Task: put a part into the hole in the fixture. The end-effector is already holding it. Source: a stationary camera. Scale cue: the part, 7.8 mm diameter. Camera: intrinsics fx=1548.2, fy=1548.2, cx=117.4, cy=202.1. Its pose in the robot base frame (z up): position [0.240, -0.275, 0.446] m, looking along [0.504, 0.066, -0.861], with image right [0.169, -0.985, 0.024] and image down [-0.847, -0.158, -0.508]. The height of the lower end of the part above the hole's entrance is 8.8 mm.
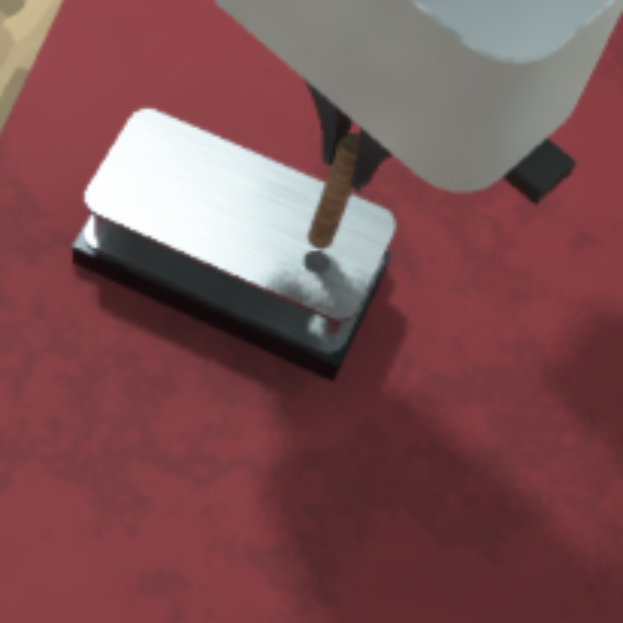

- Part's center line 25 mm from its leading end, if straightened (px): [332, 195]
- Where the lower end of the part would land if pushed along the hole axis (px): [316, 252]
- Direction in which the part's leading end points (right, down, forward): [-0.06, 0.49, 0.87]
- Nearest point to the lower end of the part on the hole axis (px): [320, 248]
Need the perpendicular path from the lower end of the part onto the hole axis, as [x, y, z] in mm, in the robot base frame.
[-3.3, -0.5, 0.0]
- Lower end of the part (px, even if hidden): [320, 238]
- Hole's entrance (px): [316, 262]
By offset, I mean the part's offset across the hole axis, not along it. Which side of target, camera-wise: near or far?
Far.
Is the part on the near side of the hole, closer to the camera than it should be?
No
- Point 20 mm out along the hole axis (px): [325, 229]
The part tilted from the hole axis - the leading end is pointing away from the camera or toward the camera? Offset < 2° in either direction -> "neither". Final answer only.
neither
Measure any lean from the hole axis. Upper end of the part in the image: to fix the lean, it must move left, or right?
left
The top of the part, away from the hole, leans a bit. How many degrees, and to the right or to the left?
2.1° to the right
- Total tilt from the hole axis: 2.2°
